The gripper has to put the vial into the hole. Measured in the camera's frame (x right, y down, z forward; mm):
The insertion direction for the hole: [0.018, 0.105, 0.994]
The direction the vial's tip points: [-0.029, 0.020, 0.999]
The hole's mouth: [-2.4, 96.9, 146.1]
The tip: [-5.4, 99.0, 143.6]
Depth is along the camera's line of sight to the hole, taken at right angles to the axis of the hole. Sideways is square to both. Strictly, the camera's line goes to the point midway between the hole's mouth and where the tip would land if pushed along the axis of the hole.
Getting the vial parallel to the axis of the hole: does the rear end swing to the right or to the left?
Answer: left
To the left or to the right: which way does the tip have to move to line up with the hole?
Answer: right
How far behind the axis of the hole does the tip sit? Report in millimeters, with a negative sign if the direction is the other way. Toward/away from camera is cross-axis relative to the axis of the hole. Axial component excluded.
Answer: 2.5
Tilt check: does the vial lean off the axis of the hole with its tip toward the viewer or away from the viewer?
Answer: toward
